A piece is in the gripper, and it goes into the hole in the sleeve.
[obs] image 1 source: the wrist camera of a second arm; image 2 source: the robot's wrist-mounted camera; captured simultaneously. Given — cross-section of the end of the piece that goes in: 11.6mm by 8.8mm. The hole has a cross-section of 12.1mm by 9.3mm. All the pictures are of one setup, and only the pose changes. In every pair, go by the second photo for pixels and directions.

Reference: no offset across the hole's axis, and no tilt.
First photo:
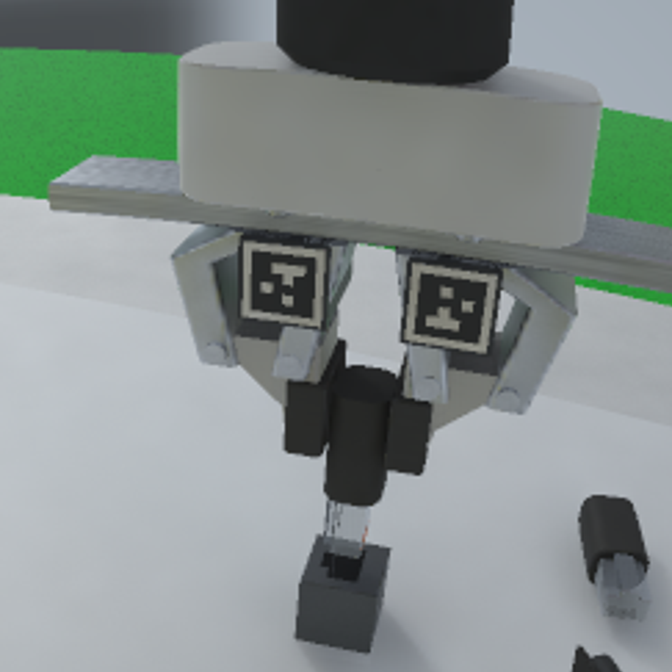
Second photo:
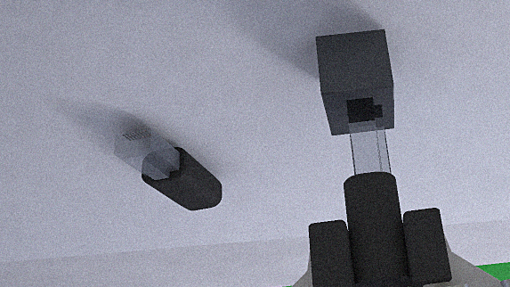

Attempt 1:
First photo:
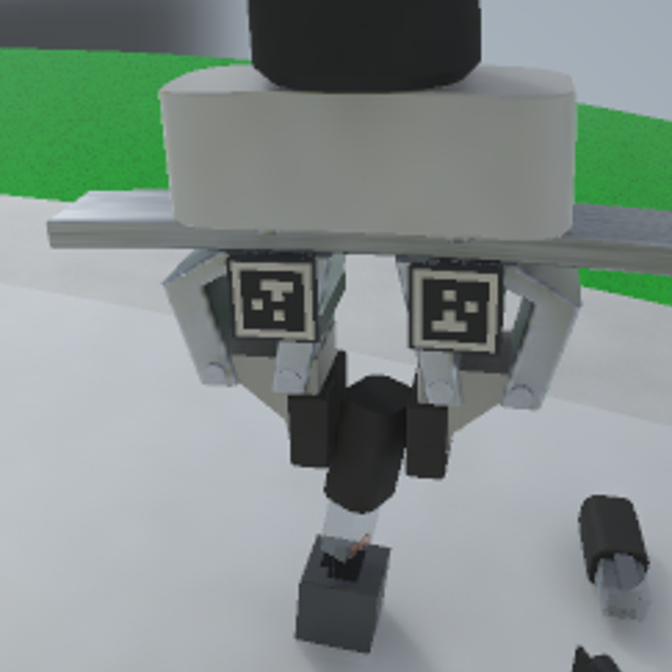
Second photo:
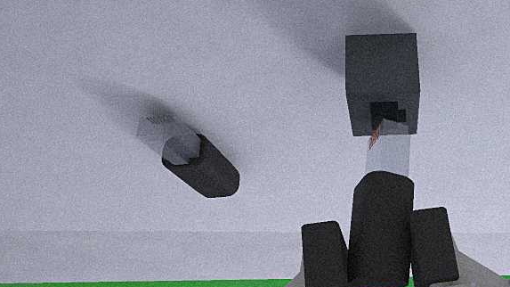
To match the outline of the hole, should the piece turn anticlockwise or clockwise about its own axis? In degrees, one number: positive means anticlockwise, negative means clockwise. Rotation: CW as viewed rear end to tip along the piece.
23
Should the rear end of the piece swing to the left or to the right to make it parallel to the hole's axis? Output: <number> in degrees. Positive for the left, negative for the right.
-6

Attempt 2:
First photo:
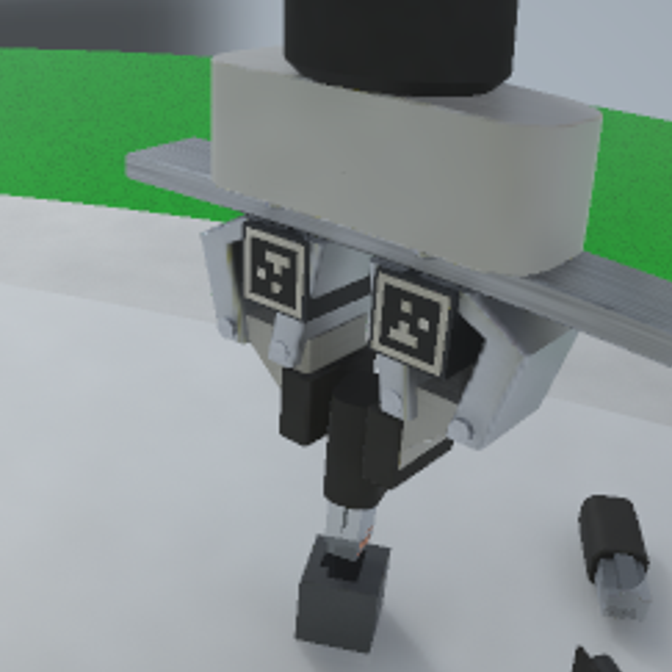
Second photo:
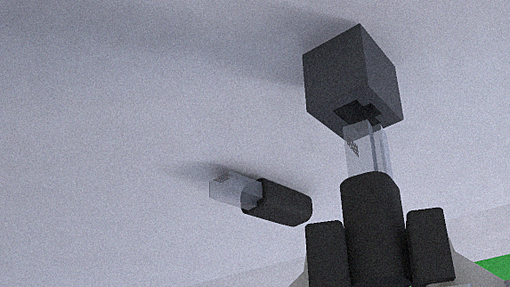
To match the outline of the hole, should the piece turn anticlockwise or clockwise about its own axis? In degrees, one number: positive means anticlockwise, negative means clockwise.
10
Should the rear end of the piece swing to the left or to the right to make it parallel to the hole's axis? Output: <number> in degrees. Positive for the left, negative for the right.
0
